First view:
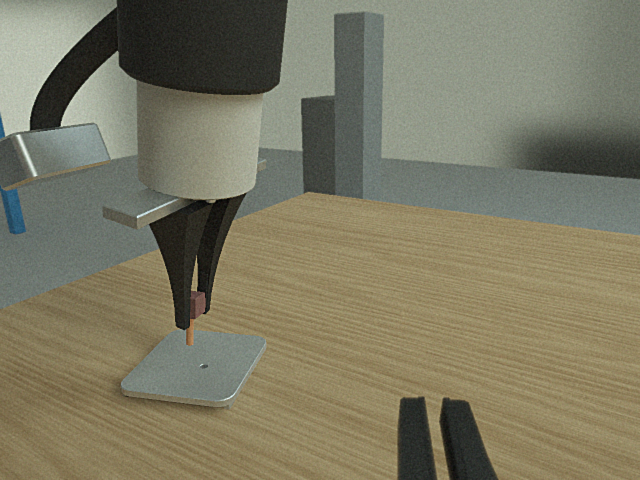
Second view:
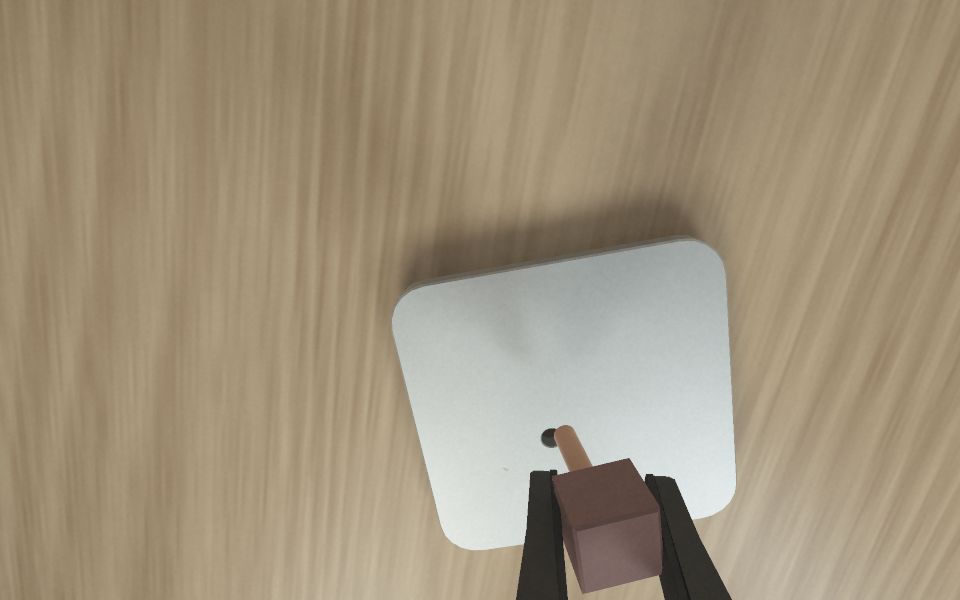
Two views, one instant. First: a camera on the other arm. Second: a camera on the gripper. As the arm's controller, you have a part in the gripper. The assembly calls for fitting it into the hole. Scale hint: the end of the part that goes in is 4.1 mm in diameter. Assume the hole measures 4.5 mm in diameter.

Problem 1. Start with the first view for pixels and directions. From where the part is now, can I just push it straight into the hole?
Not yet. Swing the part's back end 6° left and 5° closer to the camera, pivoting on its tip. Move the part 6.3 mm right and 5.8 mm closer to the camera. Then slide it straight in.
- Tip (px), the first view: (189, 344)
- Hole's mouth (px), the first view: (203, 366)
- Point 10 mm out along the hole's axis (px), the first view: (202, 350)
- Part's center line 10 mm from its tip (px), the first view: (189, 328)
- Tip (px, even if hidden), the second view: (563, 432)
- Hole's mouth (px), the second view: (551, 438)
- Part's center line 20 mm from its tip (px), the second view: (597, 503)
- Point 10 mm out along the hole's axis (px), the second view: (557, 465)
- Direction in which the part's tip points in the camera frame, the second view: [-0.13, -0.34, 0.93]
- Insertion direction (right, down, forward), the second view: [0.01, -0.31, 0.95]
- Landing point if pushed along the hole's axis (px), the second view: (556, 402)
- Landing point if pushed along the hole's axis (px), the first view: (191, 362)

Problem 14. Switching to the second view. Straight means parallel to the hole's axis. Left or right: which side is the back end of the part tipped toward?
Right
